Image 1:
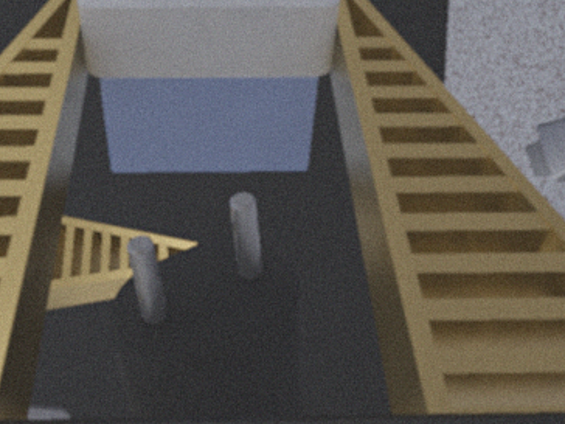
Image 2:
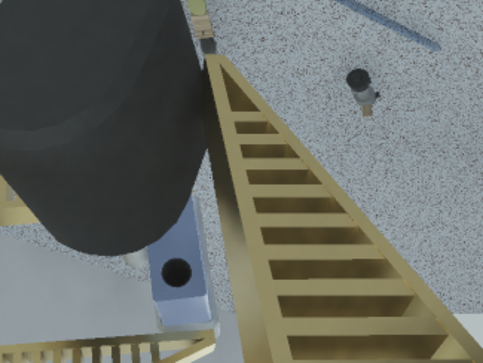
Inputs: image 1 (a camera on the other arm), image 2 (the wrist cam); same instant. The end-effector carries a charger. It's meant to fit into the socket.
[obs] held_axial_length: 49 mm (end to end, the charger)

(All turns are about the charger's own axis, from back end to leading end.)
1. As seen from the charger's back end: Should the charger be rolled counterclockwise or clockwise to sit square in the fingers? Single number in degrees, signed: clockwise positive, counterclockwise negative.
-23.7
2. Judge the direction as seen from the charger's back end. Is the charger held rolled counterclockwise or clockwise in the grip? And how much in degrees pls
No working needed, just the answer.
clockwise, 23.7°
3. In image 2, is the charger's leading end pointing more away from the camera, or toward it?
away
